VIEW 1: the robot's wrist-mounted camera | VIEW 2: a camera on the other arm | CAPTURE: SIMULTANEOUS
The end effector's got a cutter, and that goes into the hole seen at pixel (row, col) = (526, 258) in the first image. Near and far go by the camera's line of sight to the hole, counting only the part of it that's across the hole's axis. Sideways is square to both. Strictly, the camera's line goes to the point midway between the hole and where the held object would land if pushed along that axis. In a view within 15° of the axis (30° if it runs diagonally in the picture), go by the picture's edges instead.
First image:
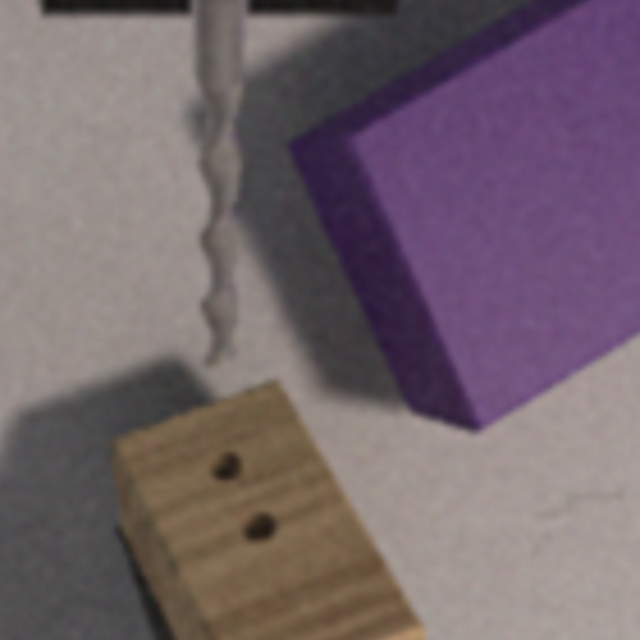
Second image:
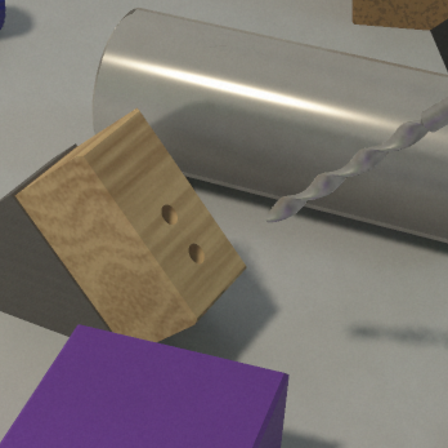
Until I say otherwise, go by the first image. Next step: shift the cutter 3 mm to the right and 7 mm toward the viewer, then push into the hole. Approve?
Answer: Not yet. Tilt the cutter's back end 3 degrees away from the viewer, pivoting on its leading end. Then make that move, and guide it straight in.
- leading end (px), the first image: [219, 357]
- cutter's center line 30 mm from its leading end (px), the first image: [219, 75]
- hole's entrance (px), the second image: [169, 214]
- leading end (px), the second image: [270, 216]
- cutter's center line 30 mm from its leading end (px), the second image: [428, 122]
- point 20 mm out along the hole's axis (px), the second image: [263, 162]
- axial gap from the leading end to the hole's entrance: 16 mm
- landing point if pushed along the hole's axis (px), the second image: [197, 253]
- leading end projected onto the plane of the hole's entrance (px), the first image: [223, 465]
